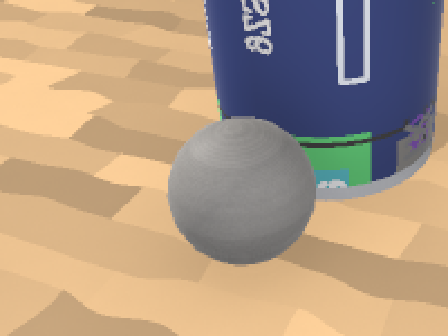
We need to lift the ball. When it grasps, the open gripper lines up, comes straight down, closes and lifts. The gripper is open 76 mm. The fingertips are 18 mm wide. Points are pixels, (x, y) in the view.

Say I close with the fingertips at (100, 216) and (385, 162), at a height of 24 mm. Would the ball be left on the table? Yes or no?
No
